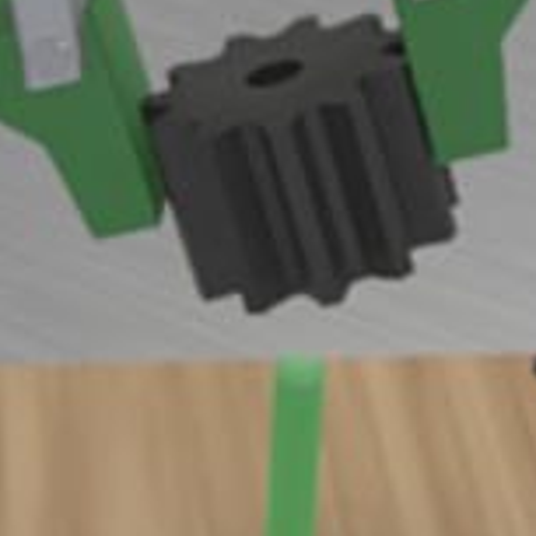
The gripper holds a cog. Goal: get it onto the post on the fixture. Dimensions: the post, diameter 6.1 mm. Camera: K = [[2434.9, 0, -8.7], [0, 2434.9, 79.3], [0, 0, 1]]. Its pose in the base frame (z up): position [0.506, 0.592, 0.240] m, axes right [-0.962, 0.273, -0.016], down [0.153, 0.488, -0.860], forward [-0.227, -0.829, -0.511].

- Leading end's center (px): (324, 243)
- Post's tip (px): (299, 370)
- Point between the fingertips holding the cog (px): (300, 161)
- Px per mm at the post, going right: 8.7
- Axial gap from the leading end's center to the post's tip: 18.0 mm
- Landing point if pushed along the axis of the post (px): (316, 371)

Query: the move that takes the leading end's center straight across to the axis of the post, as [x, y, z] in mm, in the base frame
[1.8, -0.7, 0.0]

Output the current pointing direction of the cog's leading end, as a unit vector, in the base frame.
[-0.23, 0.25, -0.94]

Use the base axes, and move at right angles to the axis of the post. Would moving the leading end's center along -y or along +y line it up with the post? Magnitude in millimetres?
0.7 mm -y

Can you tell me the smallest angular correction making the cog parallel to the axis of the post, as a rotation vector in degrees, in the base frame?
[-14, -14, 0]

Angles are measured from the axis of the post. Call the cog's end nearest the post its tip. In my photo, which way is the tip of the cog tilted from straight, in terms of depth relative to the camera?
Toward the camera

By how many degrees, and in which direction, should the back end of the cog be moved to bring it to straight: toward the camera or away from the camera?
8°, toward the camera
